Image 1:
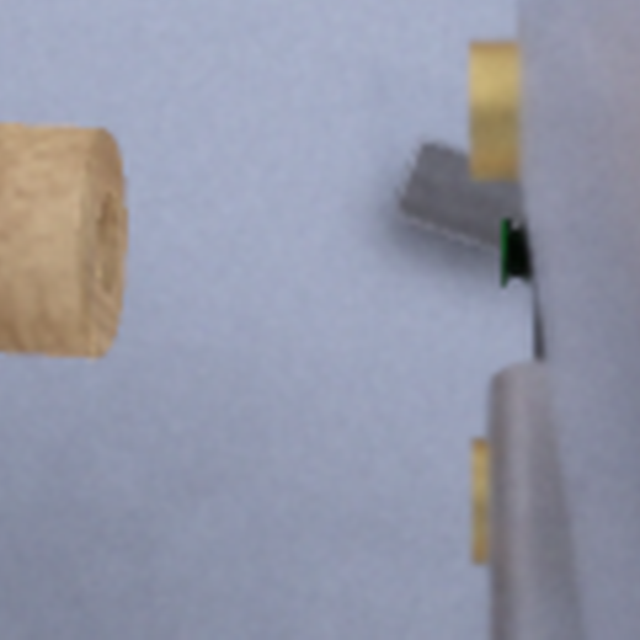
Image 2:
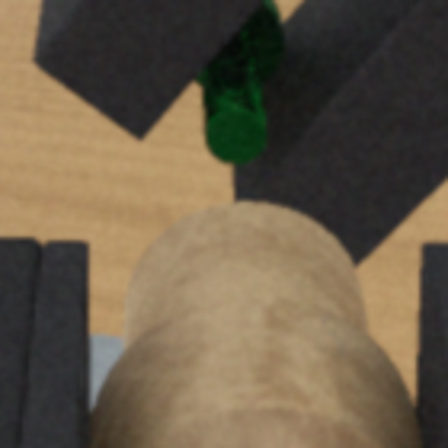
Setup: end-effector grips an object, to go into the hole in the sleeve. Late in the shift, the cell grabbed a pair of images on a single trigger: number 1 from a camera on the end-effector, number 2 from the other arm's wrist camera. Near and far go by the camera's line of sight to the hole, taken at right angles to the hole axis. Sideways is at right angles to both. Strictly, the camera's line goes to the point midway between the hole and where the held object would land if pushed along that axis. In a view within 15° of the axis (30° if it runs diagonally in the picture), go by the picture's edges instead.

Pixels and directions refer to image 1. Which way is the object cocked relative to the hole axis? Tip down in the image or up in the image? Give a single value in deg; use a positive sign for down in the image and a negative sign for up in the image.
0
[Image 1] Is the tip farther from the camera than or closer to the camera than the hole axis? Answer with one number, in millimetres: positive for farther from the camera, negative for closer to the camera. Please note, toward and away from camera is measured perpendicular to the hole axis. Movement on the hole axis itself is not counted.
-0.2
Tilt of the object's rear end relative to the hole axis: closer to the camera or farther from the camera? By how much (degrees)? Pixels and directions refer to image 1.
0 degrees
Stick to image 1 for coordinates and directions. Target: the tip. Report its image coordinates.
[501, 252]
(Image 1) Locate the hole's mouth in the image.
[108, 243]
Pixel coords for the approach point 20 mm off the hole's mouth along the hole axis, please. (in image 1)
[487, 250]
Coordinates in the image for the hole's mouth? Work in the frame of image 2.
[244, 307]
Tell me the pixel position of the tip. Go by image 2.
[235, 138]
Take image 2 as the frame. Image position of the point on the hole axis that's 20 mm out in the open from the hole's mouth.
[233, 145]
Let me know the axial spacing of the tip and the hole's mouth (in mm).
20.7 mm
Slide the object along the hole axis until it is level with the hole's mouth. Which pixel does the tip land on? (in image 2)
[246, 304]
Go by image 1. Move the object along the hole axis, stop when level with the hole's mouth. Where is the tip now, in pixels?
[107, 245]
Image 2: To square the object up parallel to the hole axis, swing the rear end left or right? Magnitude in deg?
0 degrees
